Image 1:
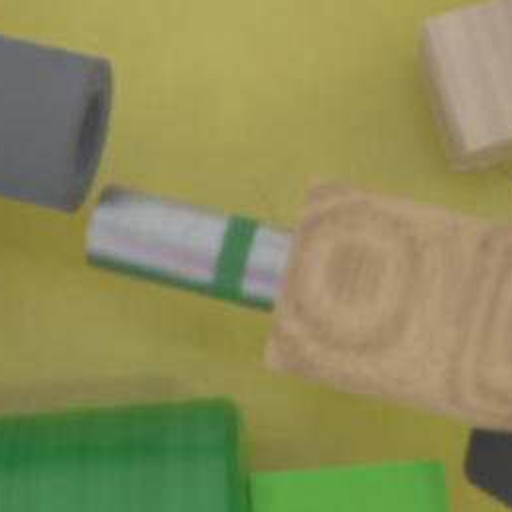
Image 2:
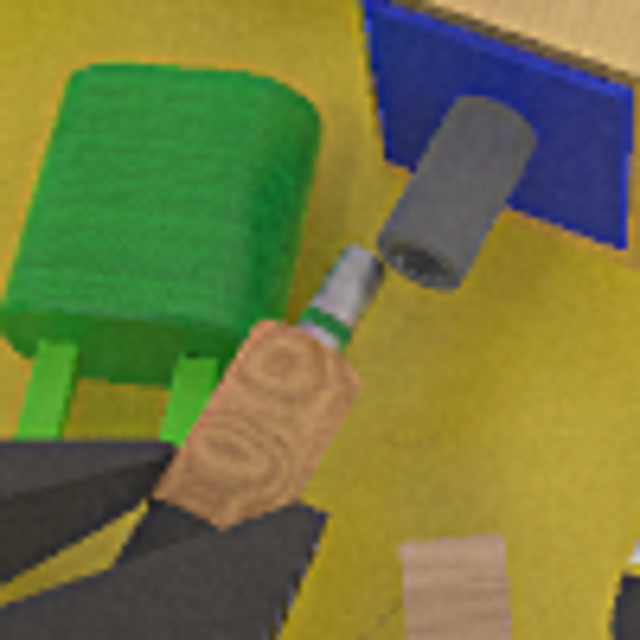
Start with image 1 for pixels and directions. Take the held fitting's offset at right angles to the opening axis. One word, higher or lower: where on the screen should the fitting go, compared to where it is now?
higher
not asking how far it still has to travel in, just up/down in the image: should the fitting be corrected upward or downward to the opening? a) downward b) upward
b
